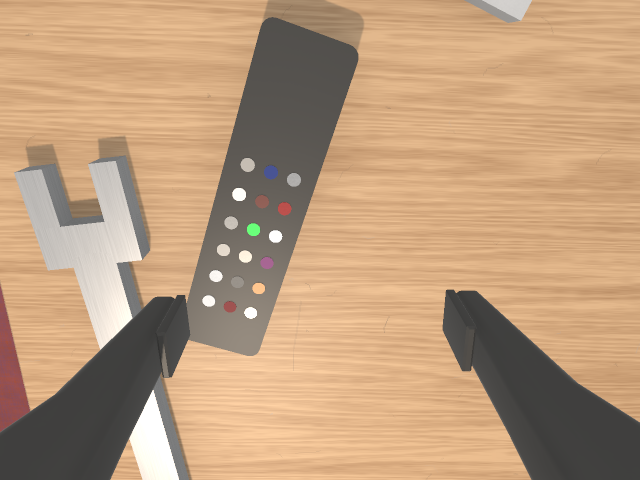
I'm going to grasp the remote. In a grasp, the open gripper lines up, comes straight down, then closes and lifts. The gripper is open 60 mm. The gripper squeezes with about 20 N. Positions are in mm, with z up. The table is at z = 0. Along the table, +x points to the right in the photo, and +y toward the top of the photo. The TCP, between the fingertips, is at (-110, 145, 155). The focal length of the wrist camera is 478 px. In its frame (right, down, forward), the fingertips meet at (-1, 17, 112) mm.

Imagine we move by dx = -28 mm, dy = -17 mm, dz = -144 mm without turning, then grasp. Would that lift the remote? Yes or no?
Yes
